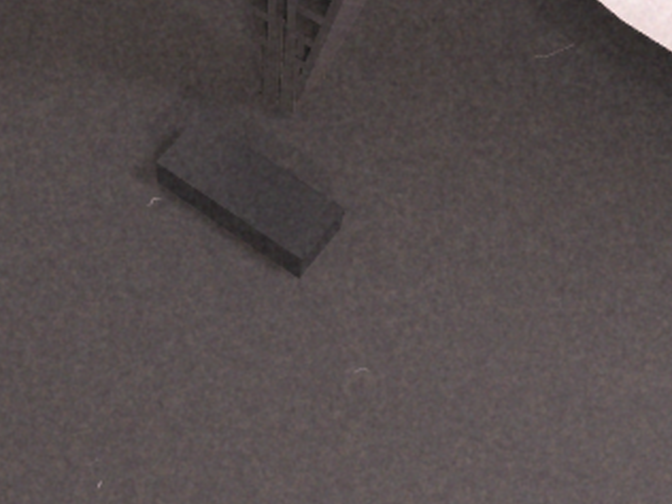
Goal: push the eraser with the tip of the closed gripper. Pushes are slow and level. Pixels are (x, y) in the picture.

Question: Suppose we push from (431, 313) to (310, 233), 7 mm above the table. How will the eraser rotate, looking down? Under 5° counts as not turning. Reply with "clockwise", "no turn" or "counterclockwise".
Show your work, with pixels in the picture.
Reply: In the picture, it goes mostly left.
The center of mass is at (248, 195).
The push's line passes through the center of mass.
Pushing left, through the center of mass, slides it with almost no turn.
Answer: no turn
